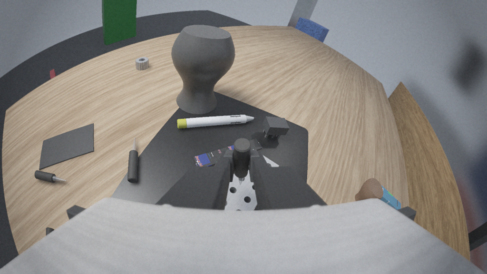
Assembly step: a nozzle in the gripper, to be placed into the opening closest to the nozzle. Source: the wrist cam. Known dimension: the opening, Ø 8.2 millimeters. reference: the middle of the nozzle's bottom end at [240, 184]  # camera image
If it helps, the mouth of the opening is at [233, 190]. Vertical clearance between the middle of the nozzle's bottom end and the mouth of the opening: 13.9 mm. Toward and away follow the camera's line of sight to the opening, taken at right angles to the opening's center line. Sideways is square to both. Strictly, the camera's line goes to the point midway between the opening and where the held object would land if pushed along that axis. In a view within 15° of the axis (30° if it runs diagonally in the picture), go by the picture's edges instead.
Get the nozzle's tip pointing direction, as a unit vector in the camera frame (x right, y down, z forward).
[-0.03, 0.63, 0.77]
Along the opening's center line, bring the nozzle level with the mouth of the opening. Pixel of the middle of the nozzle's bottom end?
[237, 189]
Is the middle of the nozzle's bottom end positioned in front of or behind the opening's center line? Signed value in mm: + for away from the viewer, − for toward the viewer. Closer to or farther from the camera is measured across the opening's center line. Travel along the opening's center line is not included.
3.3
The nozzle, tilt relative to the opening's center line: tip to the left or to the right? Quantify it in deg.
right, 11°
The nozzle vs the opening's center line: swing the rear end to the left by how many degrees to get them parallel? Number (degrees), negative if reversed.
-11
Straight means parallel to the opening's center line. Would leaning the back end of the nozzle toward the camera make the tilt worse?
Yes
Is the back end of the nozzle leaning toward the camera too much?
Yes
